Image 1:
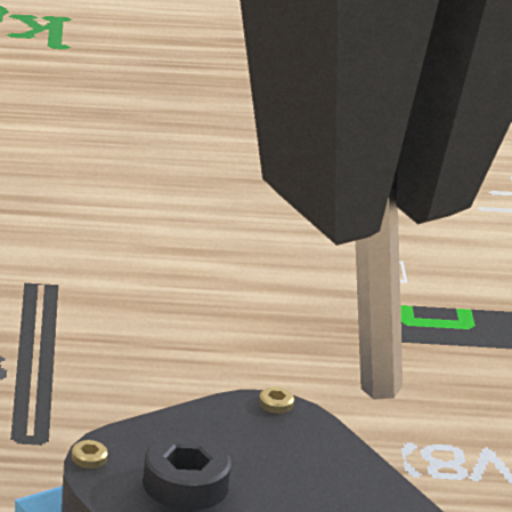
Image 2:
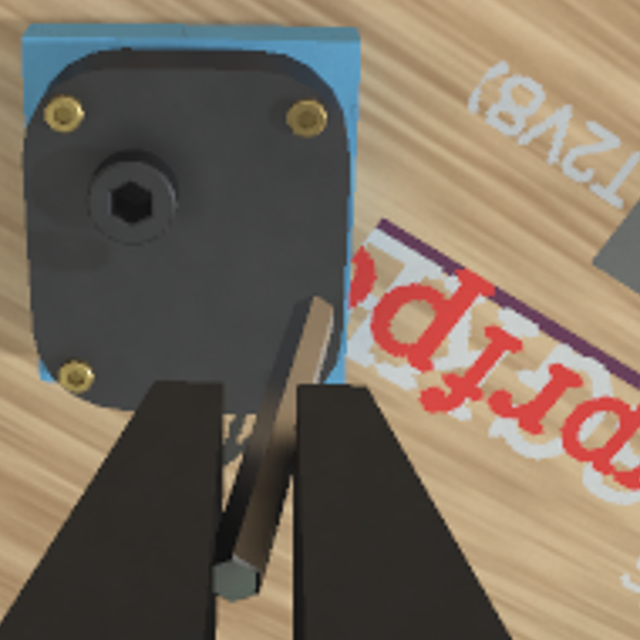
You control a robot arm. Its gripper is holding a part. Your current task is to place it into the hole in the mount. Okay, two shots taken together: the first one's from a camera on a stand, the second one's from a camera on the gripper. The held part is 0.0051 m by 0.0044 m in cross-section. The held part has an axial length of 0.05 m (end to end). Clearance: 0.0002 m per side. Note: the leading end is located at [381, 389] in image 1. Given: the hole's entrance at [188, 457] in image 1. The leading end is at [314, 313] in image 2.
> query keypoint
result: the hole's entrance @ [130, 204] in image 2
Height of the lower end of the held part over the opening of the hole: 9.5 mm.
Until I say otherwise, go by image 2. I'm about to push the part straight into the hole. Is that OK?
No. Tilt the part's rear end 9 deg right, pivoting on its leading end. Move the part 22.4 mm left and 7.4 mm closer to the camera. Then slide it straight in.
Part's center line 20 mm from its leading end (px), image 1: [377, 256]
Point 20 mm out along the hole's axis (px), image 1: [200, 321]
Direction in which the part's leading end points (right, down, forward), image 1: [0.13, 0.84, 0.53]
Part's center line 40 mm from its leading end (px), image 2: [253, 513]
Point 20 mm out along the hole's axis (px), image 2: [110, 278]
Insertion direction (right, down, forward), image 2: [0.02, -0.37, 0.93]
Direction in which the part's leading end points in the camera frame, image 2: [0.18, -0.34, 0.92]
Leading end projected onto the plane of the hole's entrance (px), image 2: [311, 277]
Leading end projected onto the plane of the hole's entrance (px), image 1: [373, 452]
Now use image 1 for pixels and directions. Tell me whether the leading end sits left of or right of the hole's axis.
Right
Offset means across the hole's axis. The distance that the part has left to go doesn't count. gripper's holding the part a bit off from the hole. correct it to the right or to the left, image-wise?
to the left
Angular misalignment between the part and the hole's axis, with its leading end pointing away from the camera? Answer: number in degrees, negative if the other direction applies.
+5
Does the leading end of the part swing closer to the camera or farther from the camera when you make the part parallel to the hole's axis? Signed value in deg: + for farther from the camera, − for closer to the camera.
-5
